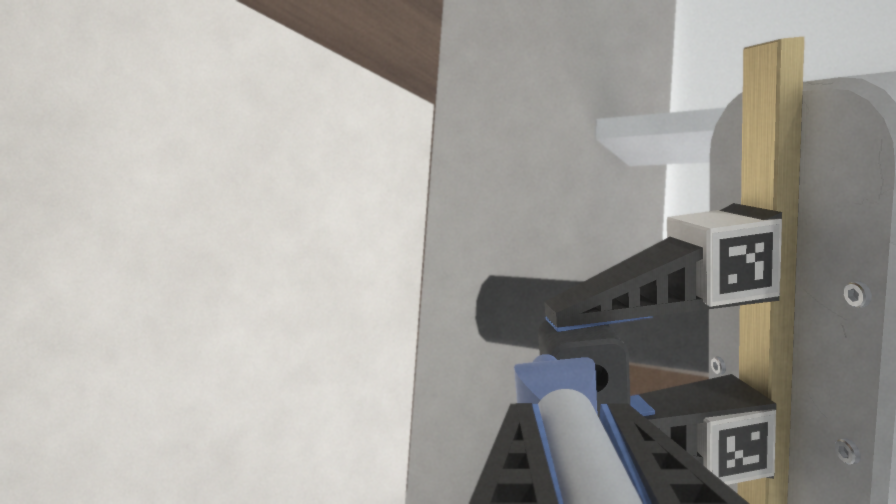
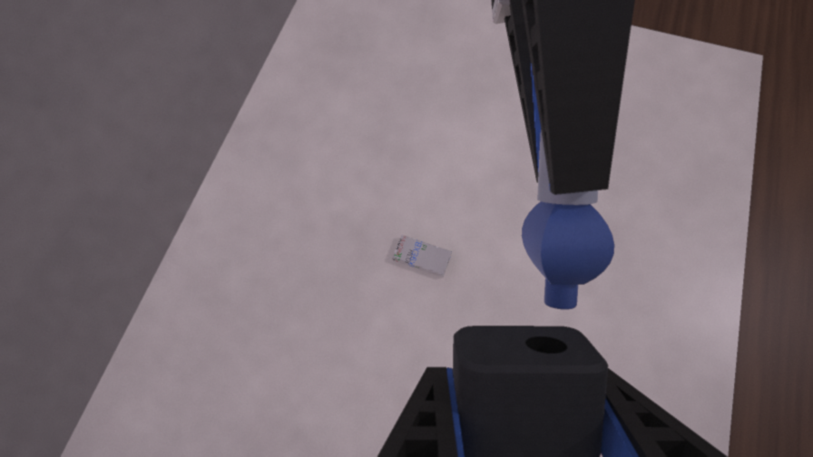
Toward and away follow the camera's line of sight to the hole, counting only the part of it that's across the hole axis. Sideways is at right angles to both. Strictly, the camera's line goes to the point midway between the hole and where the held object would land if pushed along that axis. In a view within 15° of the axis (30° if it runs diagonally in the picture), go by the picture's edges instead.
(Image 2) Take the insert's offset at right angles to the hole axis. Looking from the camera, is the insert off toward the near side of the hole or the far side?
Far side

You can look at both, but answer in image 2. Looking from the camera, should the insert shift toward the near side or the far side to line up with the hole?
Near side

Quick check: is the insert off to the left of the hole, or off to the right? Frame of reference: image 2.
It's off to the right.

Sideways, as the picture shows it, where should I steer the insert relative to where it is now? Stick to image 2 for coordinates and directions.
Further left
